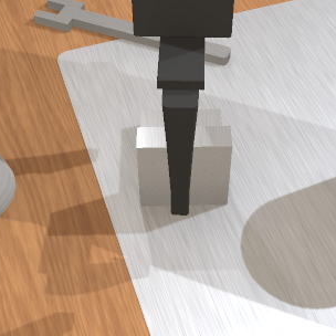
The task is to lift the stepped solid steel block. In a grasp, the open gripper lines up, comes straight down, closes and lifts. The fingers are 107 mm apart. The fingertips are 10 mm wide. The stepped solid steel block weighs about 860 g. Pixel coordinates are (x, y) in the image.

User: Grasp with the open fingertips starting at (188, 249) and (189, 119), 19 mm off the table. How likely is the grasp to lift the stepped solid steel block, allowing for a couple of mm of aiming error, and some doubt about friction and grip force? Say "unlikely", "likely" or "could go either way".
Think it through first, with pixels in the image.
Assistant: Way in: clear.
The fingers overlap it by 40 mm from their tips.
Width at the pads: 17 mm
Once gripped, the pads press on it head-on.
Weight: about 860 g
Center of mass: (182, 157), 17 mm horizontally from the middle of where it's gripped
The pads can hold that.
Answer: likely
